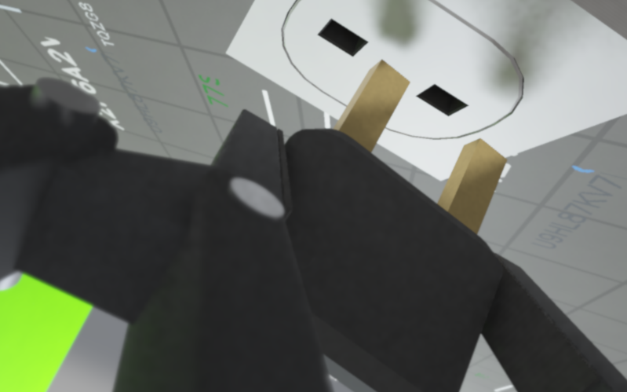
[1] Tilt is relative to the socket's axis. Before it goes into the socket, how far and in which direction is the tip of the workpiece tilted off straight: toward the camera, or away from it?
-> 4° away from the camera
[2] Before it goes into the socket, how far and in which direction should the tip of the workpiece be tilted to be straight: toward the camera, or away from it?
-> 4° toward the camera
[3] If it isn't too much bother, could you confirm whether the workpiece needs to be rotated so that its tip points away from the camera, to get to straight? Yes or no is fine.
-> No
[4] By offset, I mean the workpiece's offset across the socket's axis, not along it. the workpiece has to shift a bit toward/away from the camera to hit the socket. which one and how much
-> toward, 1.6 mm
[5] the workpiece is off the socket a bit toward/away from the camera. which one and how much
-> away, 1.6 mm
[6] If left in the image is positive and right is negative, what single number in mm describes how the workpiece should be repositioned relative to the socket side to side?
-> +9.8 mm
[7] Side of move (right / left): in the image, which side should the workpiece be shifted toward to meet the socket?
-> Left
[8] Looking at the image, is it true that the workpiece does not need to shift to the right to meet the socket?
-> Yes
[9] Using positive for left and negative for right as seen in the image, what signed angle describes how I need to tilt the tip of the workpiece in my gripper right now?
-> 7°
